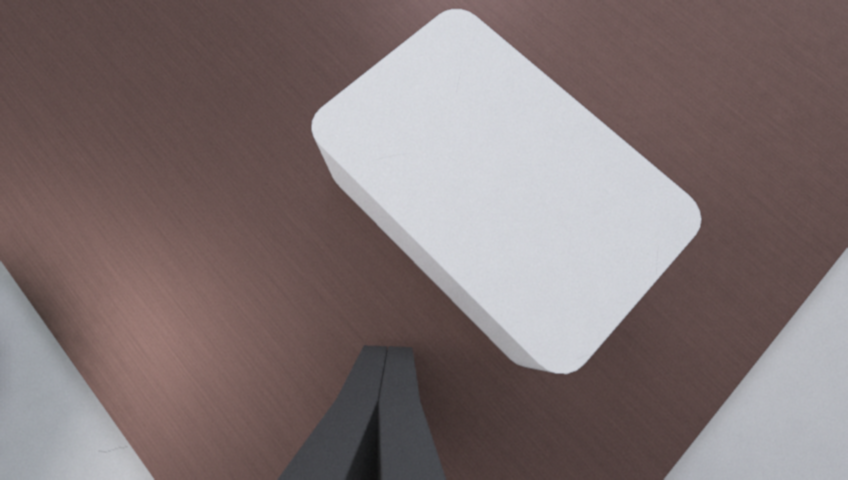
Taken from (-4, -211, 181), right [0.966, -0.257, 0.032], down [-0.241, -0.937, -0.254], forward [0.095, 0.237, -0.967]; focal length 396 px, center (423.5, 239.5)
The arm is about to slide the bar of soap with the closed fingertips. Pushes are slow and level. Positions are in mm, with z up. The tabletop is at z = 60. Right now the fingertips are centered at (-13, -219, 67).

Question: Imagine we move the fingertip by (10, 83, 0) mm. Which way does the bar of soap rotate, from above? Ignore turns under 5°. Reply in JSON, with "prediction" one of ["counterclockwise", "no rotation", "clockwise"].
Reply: {"prediction": "clockwise"}
